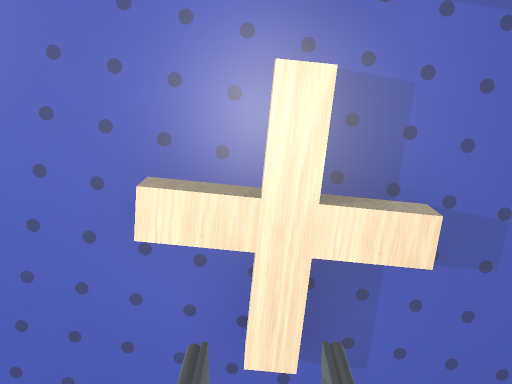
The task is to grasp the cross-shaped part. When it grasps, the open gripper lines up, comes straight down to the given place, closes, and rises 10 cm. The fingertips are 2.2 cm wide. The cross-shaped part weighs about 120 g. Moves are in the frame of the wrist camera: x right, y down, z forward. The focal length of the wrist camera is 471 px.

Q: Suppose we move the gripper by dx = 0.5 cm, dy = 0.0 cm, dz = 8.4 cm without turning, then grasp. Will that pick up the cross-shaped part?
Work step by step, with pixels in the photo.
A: Open fingertips: (233, 310) and (309, 309)
Their height above the table: 0.9 cm
Way in: clear.
The fingers overlap it by 1.5 cm from their tips.
Width at the pads: 3.0 cm
Once gripped, the pads press on it head-on.
Weight: about 120 g
Center of mass: (285, 221), 5.2 cm horizontally from the middle of where it's gripped
The pads can hold that.
Answer: Yes.
